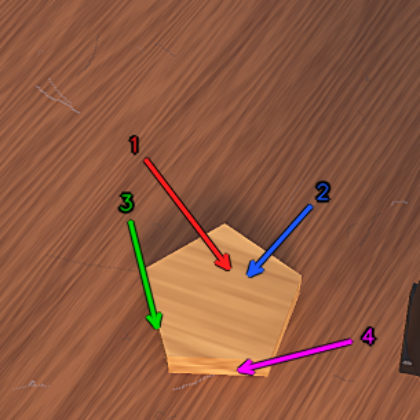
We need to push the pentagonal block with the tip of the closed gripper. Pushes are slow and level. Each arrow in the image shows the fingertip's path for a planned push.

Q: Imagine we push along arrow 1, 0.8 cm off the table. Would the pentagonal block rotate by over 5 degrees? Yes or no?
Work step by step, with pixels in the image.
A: The push goes from (146, 160) to (228, 267).
In the image, it goes mostly down.
The center of mass is at (221, 304).
The push's line passes right of the center of mass.
Pushing down, right of the center of mass, turns it clockwise.
Answer: Yes
